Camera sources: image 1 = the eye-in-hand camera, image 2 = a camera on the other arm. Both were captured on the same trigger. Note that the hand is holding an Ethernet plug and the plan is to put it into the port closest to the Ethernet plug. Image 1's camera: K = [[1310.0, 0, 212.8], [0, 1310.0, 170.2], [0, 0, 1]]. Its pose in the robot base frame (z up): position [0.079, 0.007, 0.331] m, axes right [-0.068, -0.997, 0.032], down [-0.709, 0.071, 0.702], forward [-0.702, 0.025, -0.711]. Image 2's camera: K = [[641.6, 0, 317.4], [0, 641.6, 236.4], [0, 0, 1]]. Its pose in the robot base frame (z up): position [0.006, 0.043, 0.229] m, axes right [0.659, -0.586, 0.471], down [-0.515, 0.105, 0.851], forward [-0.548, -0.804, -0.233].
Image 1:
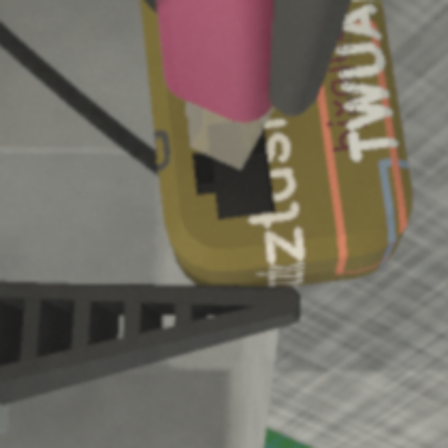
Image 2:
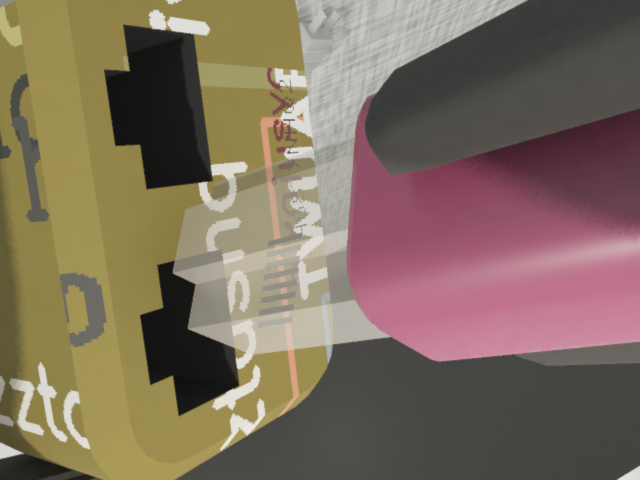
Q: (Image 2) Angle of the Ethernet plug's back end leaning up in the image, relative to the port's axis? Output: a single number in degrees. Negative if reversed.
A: +10
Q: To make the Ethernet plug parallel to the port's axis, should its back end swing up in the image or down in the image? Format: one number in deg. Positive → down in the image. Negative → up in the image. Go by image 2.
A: +10
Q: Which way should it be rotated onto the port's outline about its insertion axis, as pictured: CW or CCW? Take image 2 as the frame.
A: CCW
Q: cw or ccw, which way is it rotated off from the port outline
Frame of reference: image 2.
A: cw
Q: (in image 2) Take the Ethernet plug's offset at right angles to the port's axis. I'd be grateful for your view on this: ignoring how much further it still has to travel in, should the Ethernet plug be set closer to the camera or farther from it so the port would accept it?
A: farther
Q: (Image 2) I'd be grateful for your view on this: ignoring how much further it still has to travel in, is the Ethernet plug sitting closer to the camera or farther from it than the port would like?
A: closer
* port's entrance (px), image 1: x=241, y=168
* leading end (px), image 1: x=237, y=119
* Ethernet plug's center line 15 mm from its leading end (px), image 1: x=237, y=55
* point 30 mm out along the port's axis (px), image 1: x=234, y=87
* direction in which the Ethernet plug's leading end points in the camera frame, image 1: [0.02, 0.43, 0.90]
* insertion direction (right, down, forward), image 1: [0.04, 0.26, 0.96]
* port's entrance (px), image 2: x=201, y=329
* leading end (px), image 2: x=230, y=269
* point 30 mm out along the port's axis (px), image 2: x=596, y=364
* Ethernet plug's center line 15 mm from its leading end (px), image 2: x=402, y=228
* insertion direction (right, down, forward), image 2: [-0.81, 0.02, 0.59]
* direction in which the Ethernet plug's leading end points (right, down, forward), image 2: [-0.80, 0.20, 0.56]
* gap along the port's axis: 3.9 mm
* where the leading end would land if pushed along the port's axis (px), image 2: x=195, y=269
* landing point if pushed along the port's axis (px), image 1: x=238, y=129
